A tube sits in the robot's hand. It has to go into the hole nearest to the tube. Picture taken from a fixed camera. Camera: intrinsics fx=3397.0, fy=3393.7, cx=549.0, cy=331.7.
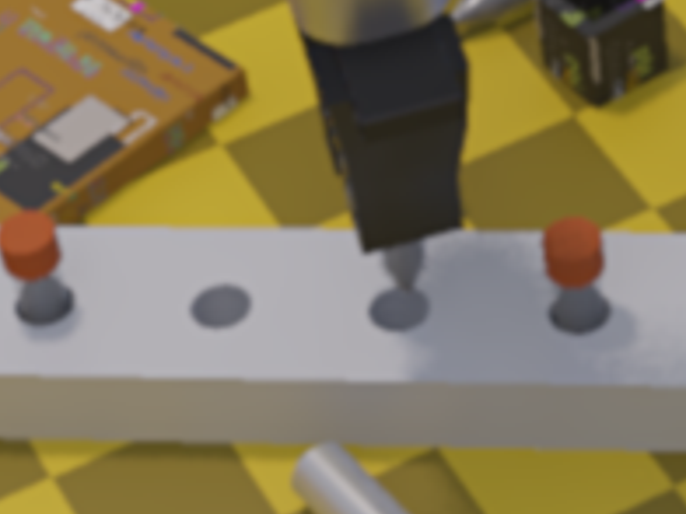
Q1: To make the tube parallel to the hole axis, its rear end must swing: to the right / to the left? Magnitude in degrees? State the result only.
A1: Left, 1°

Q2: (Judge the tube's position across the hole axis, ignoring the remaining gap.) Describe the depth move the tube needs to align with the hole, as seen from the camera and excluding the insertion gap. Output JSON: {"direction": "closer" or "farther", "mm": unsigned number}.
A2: {"direction": "closer", "mm": 2.4}

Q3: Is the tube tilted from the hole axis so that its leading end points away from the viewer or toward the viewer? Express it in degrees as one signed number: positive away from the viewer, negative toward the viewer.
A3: 5

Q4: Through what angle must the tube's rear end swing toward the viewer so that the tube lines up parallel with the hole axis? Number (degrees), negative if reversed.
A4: -5

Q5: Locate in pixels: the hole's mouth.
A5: (399,309)

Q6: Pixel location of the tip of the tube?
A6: (407,289)

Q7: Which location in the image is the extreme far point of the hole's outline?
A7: (395,286)

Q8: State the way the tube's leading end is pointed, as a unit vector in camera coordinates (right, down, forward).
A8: [0.05, 0.62, 0.78]

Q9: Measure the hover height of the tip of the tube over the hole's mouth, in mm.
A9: 2.5 mm

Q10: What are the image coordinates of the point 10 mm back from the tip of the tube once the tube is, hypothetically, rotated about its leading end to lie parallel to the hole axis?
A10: (402,254)

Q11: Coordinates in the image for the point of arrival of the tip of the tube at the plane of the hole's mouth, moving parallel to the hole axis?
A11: (409,298)
